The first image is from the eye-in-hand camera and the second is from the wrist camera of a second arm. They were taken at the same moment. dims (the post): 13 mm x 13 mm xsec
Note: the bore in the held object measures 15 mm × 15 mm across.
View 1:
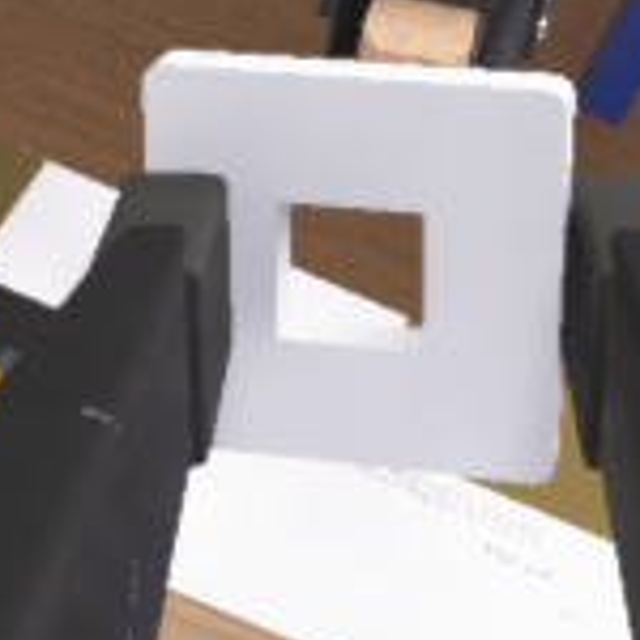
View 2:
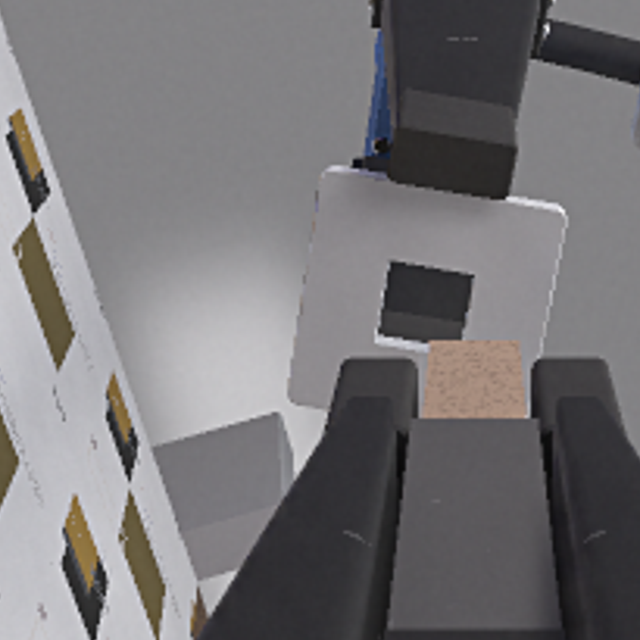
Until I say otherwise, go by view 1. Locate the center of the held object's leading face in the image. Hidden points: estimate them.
(361, 257)
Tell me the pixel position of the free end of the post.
(406, 91)
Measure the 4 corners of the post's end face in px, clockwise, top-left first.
(375, 49), (450, 64), (436, 134), (362, 118)
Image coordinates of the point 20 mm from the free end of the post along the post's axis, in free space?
(388, 150)
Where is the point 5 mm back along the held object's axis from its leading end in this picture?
(350, 276)
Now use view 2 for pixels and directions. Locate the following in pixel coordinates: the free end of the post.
(474, 376)
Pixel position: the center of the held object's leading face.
(424, 309)
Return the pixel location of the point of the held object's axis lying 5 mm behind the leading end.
(425, 302)
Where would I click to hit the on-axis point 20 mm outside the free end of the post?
(474, 327)
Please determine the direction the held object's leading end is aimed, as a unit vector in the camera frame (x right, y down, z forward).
[-0.01, 0.22, -0.98]
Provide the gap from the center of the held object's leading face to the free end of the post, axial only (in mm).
29.3
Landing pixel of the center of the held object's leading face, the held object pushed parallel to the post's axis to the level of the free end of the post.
(416, 378)
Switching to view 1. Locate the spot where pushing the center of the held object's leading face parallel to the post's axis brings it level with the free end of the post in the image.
(390, 156)
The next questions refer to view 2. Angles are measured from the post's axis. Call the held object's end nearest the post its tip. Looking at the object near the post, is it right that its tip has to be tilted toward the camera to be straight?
No
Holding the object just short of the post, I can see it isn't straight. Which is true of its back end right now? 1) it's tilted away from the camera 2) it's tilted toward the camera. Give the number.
1
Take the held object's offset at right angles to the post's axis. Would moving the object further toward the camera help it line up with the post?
Yes
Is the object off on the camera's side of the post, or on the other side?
the other side
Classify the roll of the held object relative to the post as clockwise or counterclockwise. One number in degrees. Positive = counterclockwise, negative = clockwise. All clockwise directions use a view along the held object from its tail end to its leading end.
10
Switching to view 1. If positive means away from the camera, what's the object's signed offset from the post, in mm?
+8.5 mm
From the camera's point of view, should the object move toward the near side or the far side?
Toward the near side.
